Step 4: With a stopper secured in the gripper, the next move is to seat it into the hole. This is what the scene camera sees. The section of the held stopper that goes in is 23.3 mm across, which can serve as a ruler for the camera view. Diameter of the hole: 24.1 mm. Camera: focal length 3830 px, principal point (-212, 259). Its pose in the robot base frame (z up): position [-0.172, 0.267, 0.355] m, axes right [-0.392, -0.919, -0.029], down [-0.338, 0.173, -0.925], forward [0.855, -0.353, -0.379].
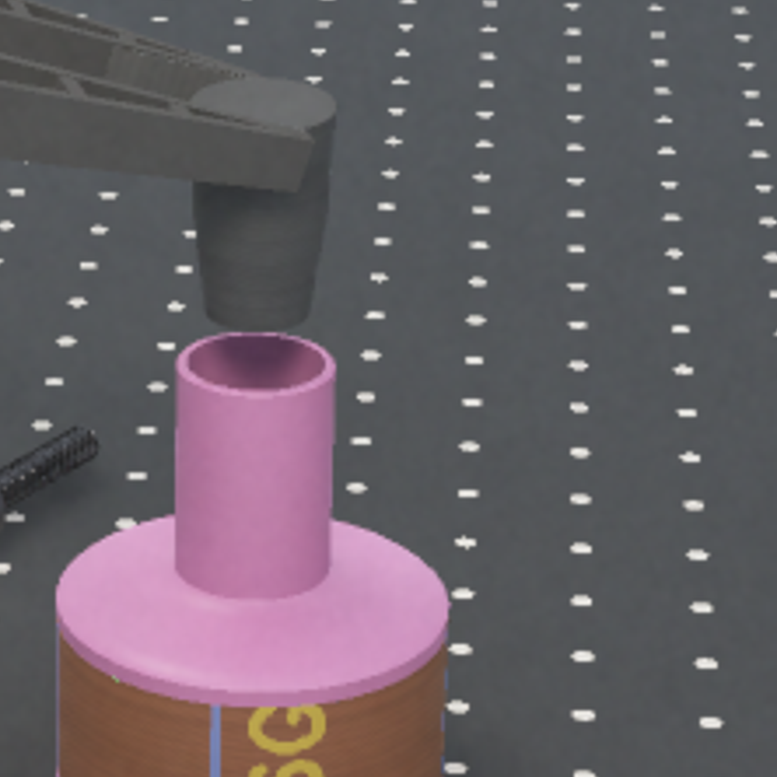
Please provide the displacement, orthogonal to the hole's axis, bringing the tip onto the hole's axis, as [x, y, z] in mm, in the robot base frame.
[-1.3, 0.8, 0.0]
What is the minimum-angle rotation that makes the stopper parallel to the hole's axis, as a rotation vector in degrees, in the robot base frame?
[0, 2, 0]
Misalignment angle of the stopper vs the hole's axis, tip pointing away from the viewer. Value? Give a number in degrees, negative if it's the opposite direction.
2
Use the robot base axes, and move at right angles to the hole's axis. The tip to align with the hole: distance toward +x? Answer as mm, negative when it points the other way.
-1.3
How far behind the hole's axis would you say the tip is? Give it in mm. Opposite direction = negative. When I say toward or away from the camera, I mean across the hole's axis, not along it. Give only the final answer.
1.5
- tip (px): (257, 310)
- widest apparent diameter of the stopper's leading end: 105 px
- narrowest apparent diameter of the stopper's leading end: 44 px
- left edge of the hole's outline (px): (186, 360)
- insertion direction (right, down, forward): [0.03, 0.92, 0.38]
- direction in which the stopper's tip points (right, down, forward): [0.02, 0.91, 0.41]
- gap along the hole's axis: 9.2 mm
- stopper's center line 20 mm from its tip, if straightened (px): (259, 202)
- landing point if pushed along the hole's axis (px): (256, 358)
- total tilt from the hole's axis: 2 deg
